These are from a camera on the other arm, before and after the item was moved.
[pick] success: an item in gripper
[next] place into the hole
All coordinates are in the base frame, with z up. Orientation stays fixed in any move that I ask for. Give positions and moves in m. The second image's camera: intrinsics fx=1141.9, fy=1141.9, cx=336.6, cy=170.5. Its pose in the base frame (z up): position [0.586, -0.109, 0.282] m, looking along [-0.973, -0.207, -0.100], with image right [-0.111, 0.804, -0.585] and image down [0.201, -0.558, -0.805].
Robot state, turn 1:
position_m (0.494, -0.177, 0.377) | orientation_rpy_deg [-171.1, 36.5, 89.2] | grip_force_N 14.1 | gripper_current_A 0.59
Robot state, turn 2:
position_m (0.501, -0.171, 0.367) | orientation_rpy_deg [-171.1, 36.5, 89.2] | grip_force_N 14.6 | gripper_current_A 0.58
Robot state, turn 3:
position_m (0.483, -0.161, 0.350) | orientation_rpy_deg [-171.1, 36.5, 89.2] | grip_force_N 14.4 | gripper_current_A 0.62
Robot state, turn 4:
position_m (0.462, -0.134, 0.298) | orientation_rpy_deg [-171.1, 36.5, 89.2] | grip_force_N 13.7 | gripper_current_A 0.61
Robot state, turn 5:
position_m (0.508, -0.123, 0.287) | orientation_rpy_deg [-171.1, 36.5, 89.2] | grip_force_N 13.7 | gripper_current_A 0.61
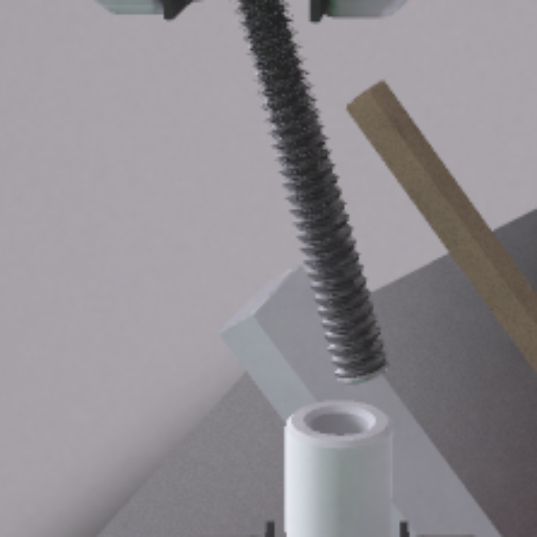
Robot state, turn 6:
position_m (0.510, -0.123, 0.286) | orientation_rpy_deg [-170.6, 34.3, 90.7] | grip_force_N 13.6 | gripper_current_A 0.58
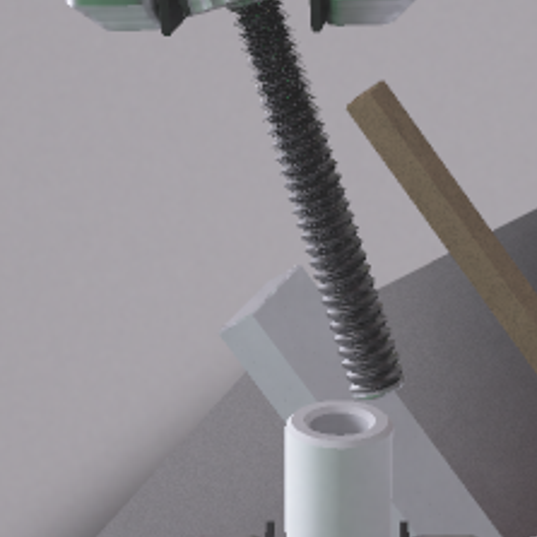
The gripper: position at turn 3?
(0.483, -0.161, 0.350)
